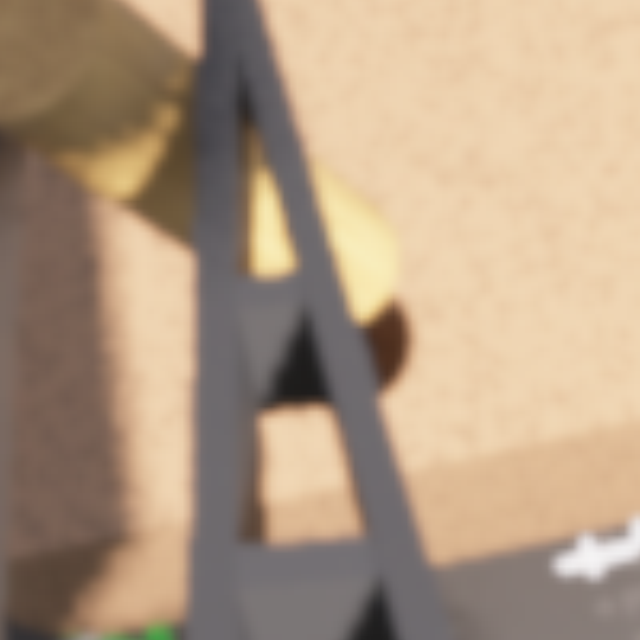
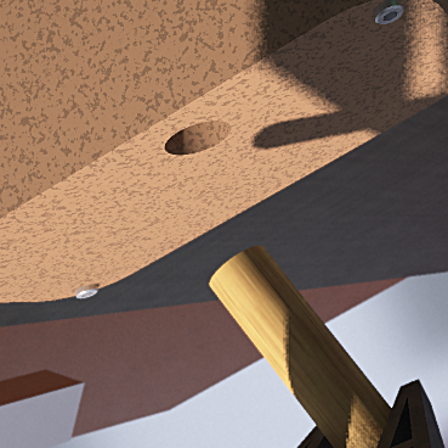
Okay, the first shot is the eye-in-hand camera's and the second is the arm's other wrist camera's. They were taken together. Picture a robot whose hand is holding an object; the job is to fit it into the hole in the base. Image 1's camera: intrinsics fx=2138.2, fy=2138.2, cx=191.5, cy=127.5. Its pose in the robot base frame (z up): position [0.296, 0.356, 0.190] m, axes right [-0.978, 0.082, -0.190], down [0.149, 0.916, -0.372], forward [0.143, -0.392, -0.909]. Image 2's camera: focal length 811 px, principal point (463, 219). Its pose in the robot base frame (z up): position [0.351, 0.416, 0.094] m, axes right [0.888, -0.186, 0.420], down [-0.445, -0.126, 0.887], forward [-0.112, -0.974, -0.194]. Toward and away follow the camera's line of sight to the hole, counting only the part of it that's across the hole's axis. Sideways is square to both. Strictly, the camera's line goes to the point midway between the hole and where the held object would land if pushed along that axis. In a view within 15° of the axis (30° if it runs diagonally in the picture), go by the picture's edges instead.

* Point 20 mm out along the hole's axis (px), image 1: (306, 252)
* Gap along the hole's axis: 19.8 mm
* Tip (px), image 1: (331, 261)
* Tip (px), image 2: (237, 267)

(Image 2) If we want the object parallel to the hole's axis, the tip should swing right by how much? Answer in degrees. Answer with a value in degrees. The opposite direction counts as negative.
15

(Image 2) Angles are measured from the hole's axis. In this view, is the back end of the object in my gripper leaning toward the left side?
No
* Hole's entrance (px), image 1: (346, 342)
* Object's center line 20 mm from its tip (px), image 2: (326, 380)

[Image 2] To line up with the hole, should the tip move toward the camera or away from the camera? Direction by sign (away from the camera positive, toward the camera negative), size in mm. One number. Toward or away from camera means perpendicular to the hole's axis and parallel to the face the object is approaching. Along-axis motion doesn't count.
0.2

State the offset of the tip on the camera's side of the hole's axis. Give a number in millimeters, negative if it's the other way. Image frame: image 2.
0.2
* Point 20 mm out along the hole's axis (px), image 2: (249, 263)
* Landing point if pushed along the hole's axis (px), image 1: (368, 350)
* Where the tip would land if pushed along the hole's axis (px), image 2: (186, 141)
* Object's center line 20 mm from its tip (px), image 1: (188, 156)
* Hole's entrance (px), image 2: (198, 138)

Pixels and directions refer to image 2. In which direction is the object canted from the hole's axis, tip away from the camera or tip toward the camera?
Away

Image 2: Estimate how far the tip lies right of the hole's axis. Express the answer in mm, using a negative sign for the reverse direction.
-1.7
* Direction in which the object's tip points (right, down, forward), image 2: [-0.64, -0.74, 0.20]

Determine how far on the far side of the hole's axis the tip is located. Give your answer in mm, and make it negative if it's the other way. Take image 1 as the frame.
-1.2

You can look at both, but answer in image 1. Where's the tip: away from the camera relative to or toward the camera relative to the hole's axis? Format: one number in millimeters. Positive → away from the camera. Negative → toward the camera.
-1.2
